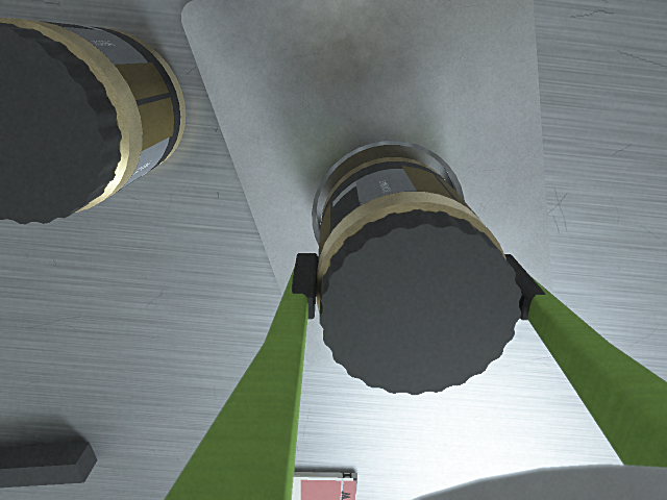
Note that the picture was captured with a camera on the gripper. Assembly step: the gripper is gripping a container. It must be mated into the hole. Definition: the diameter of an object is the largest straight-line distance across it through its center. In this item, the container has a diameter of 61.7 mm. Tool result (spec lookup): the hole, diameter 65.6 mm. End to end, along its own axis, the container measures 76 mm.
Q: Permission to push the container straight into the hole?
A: No. Shift the container 2.0 mm nearer to the camera. Then guide it straight in.
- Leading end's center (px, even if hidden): [389, 224]
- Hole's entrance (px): [388, 218]
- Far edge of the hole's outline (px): [407, 277]
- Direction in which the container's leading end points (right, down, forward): [0.00, -0.42, 0.91]
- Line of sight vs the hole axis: 22°
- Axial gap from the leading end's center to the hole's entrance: 2.5 mm
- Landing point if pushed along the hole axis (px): [388, 222]
